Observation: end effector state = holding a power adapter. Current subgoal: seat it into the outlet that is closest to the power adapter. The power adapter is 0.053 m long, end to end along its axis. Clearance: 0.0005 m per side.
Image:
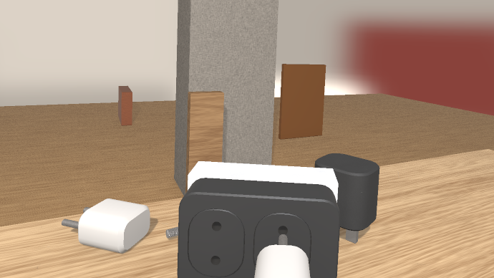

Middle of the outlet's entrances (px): (282, 247)
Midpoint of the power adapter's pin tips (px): (282, 256)
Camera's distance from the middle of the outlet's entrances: 20.9 cm
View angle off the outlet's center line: 31°
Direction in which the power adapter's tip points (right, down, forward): [0.03, -0.05, 1.00]
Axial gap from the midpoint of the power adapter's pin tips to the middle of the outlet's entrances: 7.4 mm
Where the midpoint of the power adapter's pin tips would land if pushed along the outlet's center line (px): (282, 247)
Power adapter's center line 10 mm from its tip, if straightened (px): (282, 268)
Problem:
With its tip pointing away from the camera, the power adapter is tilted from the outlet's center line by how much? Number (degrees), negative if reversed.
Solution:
2
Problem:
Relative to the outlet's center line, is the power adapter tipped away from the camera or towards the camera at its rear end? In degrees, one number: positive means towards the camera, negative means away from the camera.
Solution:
2
